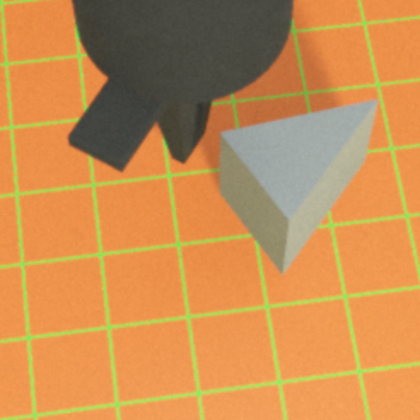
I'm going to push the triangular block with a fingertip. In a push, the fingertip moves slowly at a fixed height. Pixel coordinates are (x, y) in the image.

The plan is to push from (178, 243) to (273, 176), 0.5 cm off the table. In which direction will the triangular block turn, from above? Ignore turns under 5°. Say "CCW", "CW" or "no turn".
CW
